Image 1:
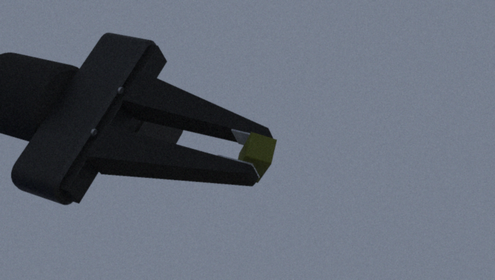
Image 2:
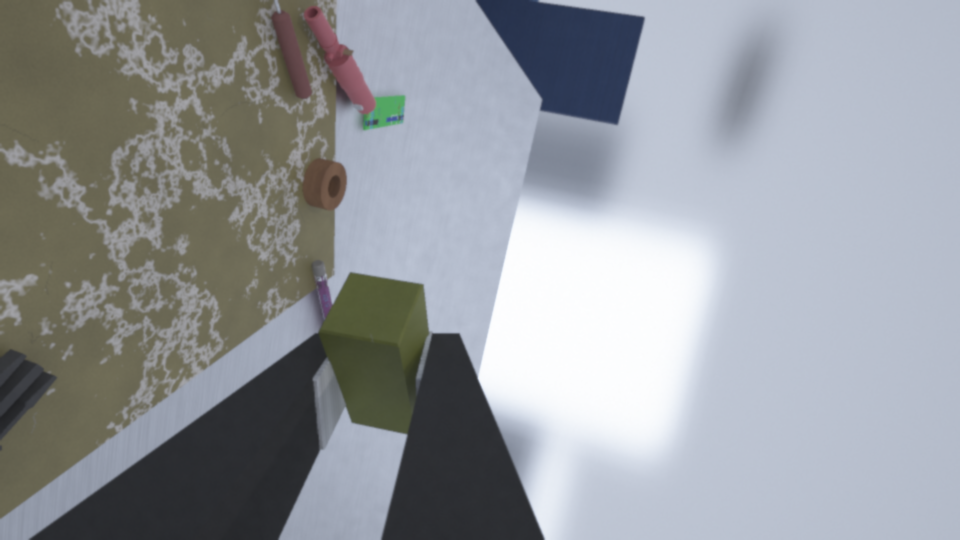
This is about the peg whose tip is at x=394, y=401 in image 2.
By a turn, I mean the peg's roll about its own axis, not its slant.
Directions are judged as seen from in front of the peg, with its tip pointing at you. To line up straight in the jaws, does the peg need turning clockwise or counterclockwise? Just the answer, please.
clockwise
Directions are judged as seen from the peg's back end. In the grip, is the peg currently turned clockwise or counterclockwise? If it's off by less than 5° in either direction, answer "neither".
clockwise
